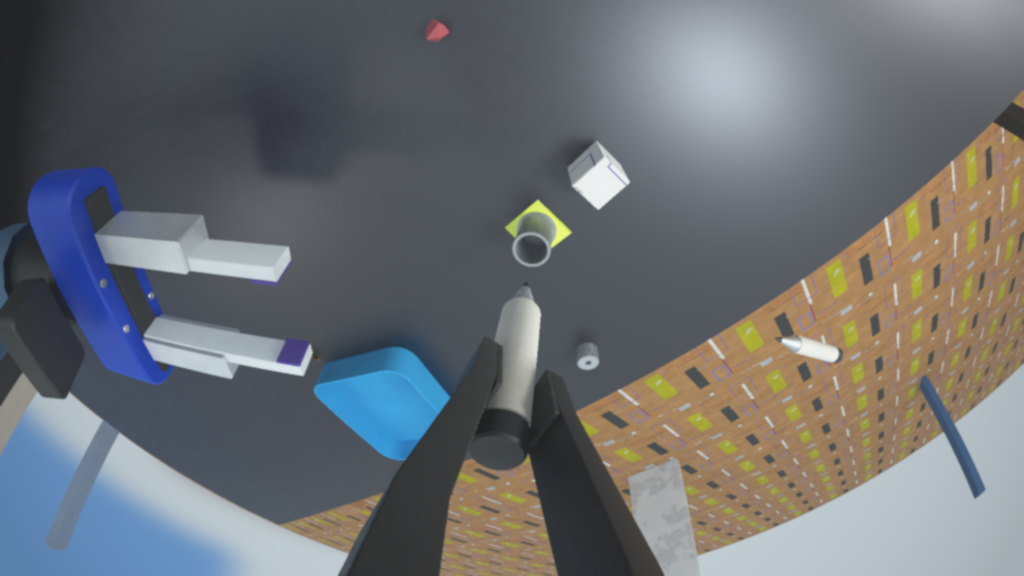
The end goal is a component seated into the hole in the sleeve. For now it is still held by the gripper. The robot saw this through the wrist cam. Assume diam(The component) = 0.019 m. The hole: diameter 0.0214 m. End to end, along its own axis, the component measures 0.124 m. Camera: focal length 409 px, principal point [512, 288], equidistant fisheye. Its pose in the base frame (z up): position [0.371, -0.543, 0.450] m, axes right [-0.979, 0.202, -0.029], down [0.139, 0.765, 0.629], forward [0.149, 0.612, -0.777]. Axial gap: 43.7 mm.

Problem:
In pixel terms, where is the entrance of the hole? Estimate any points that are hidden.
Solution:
[531, 249]
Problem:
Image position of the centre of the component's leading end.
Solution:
[526, 283]
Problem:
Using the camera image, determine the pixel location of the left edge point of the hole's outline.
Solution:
[515, 245]
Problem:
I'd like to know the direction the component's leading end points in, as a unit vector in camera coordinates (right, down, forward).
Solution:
[0.10, -0.44, 0.89]
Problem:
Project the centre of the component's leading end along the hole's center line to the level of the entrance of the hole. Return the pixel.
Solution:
[534, 250]
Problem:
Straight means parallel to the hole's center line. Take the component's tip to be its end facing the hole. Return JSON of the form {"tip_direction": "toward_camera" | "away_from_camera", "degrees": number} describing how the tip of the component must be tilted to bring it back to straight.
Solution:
{"tip_direction": "toward_camera", "degrees": 6}
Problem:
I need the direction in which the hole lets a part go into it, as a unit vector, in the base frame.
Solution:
[-0.10, 0.15, -0.98]
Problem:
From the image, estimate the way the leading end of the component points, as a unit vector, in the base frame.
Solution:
[-0.03, 0.23, -0.97]
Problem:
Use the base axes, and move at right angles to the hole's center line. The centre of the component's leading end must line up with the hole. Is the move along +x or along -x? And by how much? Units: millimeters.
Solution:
+x, 2.0 mm
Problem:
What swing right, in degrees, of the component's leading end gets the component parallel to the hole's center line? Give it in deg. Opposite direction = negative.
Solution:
+2
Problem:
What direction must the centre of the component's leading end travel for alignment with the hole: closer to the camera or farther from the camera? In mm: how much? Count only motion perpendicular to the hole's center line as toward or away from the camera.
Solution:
farther, 0.5 mm
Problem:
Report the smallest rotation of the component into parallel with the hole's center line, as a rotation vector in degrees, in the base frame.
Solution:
[-4, 4, 1]
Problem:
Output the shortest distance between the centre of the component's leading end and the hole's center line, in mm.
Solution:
2.1 mm
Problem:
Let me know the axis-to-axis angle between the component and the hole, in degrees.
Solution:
6°
